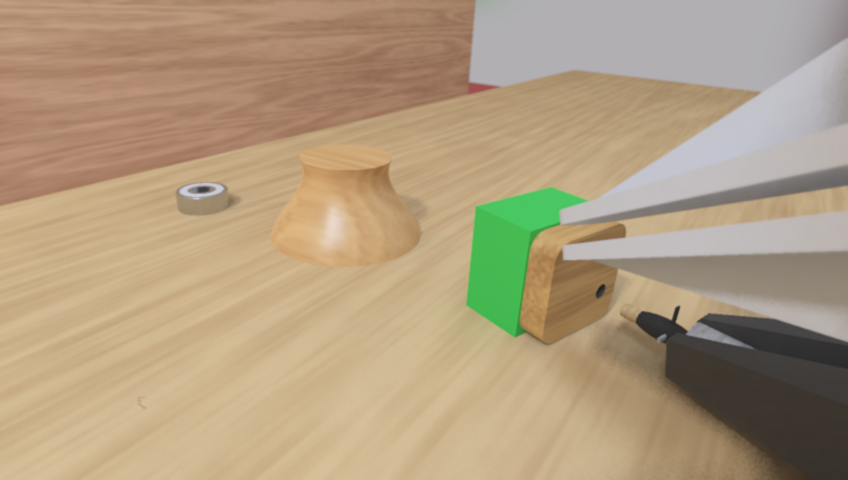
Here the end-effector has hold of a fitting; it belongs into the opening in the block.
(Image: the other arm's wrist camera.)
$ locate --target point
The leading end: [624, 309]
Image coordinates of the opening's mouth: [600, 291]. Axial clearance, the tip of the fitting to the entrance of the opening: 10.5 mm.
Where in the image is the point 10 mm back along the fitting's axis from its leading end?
[649, 322]

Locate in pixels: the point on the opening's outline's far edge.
[603, 292]

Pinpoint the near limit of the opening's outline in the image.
[597, 289]

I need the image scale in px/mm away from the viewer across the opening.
1.2

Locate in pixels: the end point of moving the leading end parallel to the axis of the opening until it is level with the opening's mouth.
[599, 296]

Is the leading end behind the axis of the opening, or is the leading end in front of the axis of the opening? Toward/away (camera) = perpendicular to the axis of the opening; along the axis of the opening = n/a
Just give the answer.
behind

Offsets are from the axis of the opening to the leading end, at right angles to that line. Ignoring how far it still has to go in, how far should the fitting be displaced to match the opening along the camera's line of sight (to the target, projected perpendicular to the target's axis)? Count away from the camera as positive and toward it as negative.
-1.2 mm
